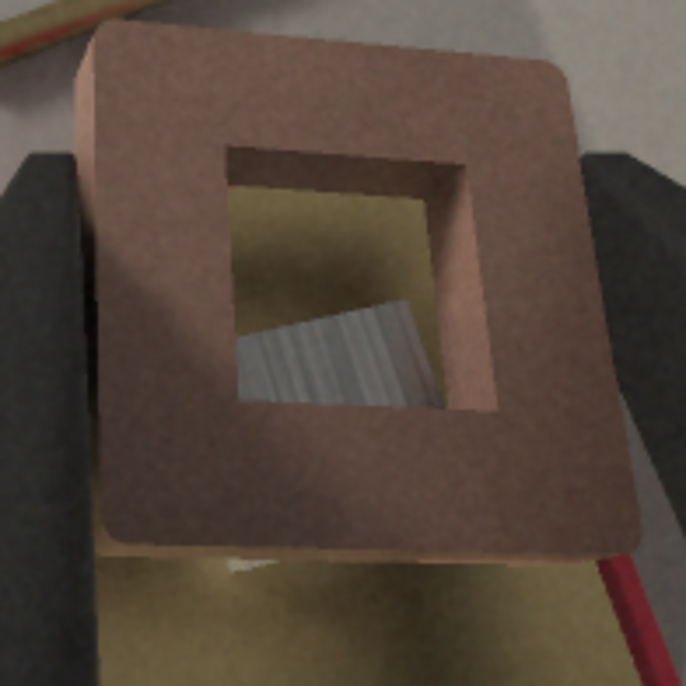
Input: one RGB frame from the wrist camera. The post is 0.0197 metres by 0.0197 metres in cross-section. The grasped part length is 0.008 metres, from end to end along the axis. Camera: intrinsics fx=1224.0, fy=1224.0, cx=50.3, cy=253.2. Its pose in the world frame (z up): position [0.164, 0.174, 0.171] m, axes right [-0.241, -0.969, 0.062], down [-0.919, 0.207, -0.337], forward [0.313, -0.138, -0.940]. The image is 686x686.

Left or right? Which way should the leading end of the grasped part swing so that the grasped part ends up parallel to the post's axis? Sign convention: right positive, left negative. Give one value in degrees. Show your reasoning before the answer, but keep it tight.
Leading end at [321, 305]
10 mm back along its center line: [366, 269]
If it were straight, that would be at [353, 270]
The difference has a component of 13.6 px right
At about 11.59 px/mm, that's 13.6 / 11.59 = 1.2 mm
Its rear end leans asin(1.2 / 10) = 7° that way, so its leading end points left
=> 7

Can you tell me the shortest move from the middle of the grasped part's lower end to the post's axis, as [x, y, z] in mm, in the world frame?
[-10.4, 0.6, 0.0]

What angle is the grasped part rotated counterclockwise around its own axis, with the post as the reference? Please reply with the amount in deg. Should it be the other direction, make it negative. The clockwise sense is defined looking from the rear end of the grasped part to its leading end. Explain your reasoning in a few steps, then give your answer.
Across its leading end, its midline runs from [303, 82] to [342, 561]
Matched to the post, that would run from [249, 84] to [402, 554]
So it's rolled about 14° clockwise
=> -14

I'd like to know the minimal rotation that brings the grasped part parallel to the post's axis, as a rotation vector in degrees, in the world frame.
[-7, 1, 0]

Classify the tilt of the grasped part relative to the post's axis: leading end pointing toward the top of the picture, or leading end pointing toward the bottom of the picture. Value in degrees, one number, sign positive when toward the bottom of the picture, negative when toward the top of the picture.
1

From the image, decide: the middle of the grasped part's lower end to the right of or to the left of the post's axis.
Left

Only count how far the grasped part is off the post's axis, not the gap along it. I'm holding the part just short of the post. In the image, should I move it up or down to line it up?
down

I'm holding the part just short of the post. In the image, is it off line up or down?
up

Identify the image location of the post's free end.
[342, 421]

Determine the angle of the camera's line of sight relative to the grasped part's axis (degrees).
29

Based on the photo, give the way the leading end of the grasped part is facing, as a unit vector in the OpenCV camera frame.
[-0.18, 0.34, 0.92]

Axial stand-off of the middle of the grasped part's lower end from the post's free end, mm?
3.1 mm

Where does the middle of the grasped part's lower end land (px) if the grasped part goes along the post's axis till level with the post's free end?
[313, 314]

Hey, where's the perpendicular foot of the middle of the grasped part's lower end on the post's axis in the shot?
[351, 414]
